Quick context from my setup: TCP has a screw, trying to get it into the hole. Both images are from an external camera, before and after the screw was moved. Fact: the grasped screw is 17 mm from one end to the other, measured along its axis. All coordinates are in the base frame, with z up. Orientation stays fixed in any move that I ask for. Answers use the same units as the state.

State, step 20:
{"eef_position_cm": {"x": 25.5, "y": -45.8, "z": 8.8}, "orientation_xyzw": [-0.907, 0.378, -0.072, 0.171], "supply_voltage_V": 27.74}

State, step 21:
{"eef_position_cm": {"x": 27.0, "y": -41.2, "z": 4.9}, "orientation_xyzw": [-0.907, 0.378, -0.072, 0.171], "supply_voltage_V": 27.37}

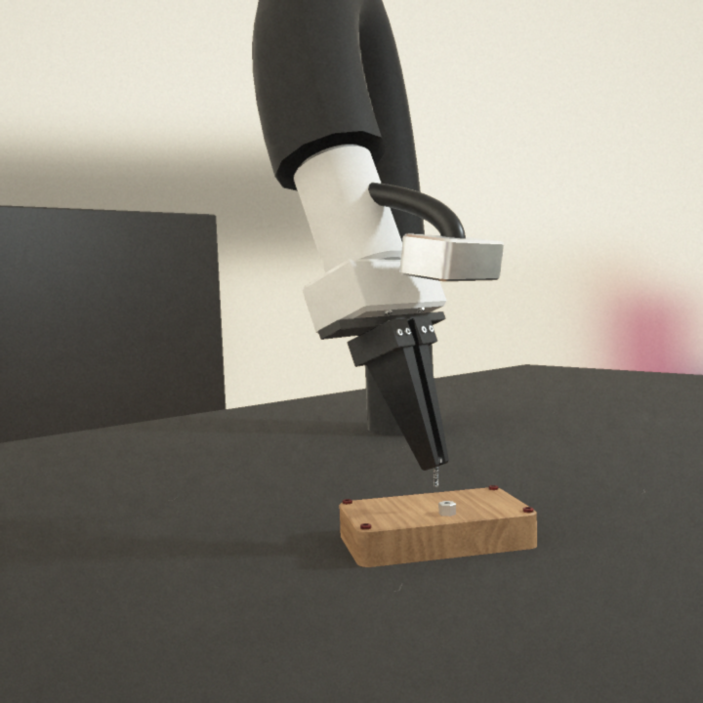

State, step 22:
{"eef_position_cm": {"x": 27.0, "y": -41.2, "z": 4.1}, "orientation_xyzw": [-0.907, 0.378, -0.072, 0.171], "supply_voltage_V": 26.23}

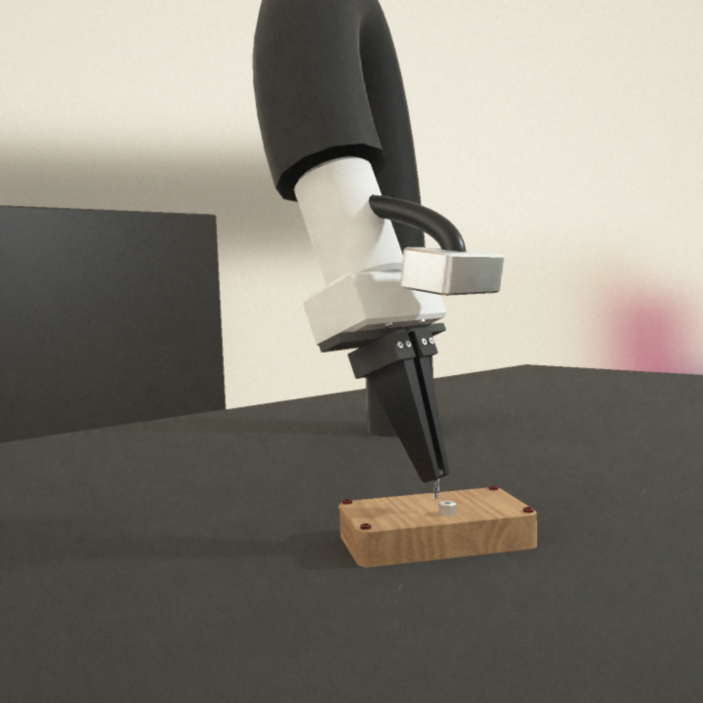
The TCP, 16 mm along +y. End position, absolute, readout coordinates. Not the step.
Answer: {"x": 27.0, "y": -39.6, "z": 4.1}
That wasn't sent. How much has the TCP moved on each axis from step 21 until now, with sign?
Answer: {"x": 0.0, "y": 0.0, "z": -0.8}
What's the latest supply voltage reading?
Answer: 26.23 V
